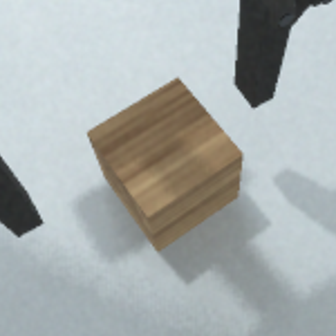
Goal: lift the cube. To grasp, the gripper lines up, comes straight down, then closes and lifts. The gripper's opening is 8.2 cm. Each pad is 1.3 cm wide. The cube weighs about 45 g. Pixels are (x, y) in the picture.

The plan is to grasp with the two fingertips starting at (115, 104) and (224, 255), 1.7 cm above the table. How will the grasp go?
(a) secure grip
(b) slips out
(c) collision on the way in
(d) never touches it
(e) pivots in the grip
a
